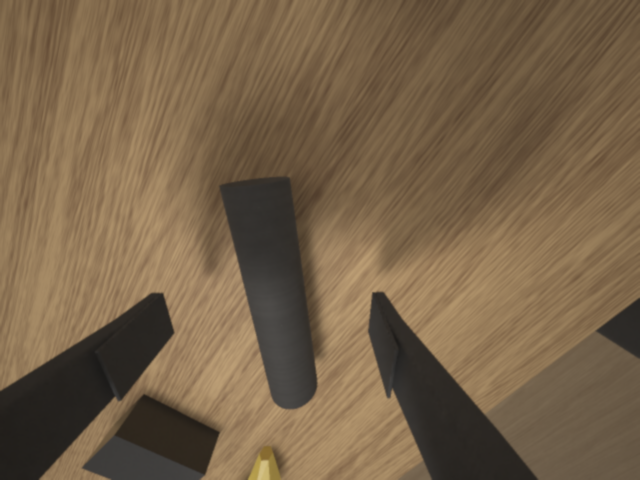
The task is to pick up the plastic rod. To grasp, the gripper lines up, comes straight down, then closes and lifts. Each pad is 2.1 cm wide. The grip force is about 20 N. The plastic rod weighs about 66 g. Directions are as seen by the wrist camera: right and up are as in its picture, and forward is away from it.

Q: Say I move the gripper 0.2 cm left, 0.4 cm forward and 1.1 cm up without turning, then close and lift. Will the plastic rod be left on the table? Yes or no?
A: Yes

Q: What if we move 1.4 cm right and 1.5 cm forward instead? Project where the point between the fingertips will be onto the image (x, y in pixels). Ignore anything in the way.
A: (306, 303)
